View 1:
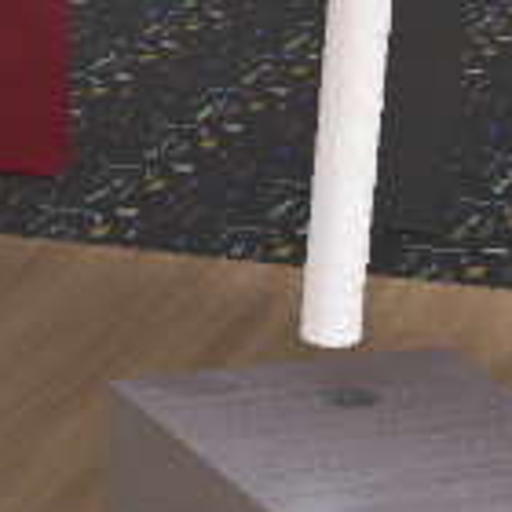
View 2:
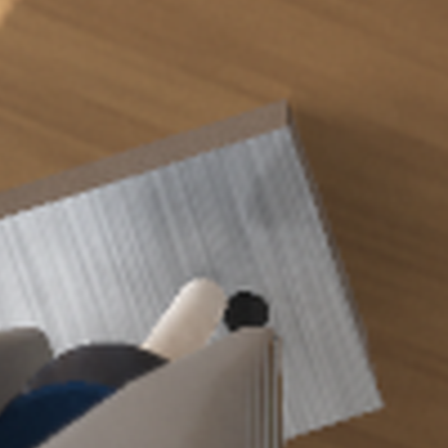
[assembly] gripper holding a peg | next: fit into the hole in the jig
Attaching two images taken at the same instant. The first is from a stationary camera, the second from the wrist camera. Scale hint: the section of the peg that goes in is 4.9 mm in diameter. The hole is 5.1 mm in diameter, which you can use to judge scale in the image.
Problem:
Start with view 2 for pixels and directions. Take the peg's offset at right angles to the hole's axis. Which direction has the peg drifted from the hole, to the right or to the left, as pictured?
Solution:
It has drifted to the left.
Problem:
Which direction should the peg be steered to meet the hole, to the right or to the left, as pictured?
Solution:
It should be steered to the right.
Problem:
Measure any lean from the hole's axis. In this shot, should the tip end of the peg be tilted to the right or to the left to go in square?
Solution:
It should be tilted to the left.
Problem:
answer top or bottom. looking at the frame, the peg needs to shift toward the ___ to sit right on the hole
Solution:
bottom
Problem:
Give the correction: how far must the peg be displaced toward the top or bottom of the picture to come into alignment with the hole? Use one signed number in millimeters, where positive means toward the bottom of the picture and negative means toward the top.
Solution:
+2.6 mm
